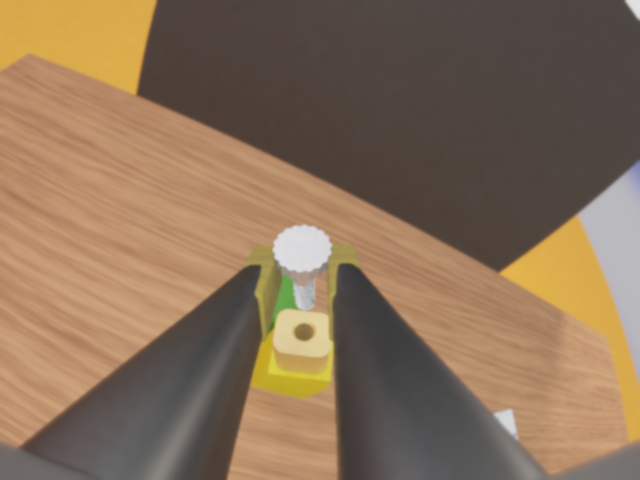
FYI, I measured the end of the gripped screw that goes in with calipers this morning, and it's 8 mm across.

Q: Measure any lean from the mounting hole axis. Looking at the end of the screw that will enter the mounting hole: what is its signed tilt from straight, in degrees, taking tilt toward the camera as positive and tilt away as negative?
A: -2.7°

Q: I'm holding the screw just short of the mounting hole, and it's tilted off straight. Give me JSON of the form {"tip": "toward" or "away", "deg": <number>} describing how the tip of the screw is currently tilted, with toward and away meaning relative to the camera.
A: {"tip": "away", "deg": 2.7}

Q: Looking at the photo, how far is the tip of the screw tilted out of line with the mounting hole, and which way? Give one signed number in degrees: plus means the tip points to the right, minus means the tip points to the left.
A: 2.5°

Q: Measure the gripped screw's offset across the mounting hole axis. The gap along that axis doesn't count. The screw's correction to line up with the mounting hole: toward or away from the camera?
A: Toward

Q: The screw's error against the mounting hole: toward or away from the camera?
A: Away
